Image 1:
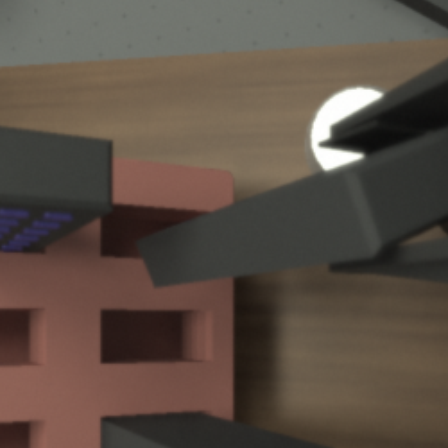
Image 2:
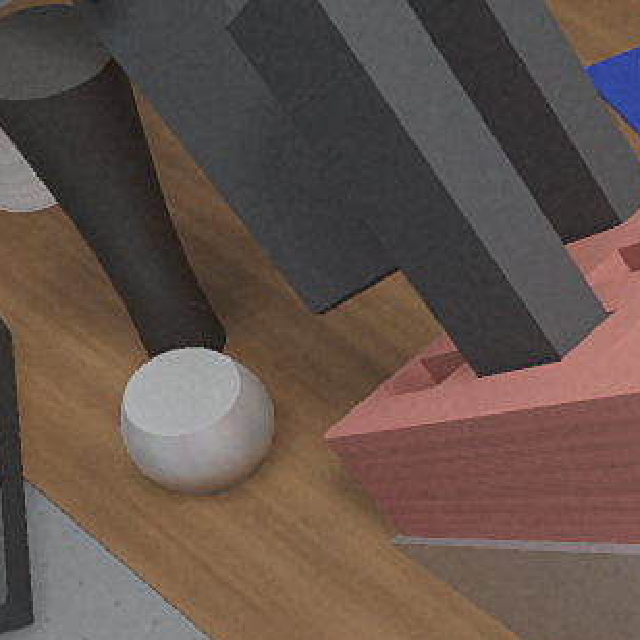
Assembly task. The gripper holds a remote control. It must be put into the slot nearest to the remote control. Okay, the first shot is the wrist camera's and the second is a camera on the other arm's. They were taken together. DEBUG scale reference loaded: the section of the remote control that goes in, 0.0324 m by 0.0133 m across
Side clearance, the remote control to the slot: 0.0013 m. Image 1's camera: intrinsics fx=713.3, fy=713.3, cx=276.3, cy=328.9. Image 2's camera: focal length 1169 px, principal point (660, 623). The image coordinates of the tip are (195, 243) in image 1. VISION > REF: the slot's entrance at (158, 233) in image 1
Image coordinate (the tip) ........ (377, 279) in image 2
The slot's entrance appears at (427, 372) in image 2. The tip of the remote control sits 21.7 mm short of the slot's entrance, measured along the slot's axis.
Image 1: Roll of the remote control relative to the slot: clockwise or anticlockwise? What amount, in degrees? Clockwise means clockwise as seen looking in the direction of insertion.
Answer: Anticlockwise, 23.6°
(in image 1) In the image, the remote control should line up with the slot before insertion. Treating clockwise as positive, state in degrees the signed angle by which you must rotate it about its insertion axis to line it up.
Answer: +23.6°
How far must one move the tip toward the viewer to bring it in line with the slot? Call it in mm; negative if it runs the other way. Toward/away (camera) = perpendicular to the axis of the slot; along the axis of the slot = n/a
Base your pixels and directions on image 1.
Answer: 1.3
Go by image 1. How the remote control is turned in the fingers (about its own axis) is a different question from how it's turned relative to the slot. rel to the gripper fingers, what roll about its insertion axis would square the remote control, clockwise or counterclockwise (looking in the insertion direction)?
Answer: clockwise
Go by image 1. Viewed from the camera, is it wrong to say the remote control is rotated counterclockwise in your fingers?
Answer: No
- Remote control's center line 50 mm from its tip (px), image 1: (283, 220)
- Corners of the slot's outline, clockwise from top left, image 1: (99, 201), (212, 211), (212, 262), (99, 256)
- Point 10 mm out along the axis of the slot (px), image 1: (169, 229)
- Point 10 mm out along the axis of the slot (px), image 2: (399, 335)
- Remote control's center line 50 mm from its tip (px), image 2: (222, 66)
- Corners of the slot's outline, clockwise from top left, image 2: (372, 400), (419, 360), (487, 342), (436, 387)
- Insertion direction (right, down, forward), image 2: [0.52, 0.73, 0.45]
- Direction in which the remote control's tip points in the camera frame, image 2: [0.52, 0.73, 0.45]
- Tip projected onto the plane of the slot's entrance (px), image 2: (437, 360)
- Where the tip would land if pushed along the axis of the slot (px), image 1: (168, 251)
